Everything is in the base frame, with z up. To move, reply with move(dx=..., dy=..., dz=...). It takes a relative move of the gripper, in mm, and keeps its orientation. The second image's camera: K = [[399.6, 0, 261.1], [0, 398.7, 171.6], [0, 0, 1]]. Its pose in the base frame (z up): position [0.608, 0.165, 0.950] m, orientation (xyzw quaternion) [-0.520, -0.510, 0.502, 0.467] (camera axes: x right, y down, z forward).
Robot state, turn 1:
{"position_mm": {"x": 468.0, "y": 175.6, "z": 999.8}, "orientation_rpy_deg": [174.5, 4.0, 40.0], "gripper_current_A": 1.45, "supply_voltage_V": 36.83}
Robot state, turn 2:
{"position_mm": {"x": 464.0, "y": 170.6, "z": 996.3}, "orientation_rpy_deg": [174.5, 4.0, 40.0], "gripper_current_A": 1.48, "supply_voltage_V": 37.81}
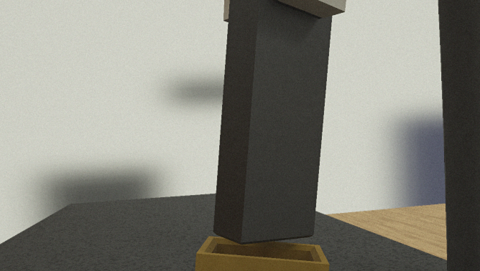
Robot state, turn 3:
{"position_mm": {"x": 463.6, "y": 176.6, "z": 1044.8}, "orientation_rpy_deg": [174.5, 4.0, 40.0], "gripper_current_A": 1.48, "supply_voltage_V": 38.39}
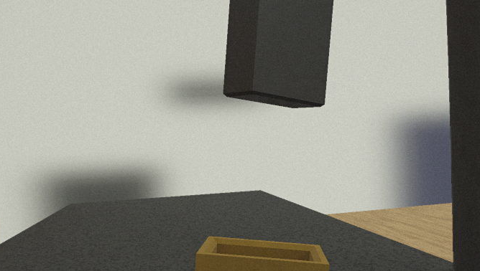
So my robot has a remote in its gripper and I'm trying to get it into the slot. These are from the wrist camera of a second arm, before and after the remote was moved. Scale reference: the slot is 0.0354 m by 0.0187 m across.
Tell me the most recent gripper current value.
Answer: 1.48 A
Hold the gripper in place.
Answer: move(dx=0.0, dy=0.0, dz=0.0)
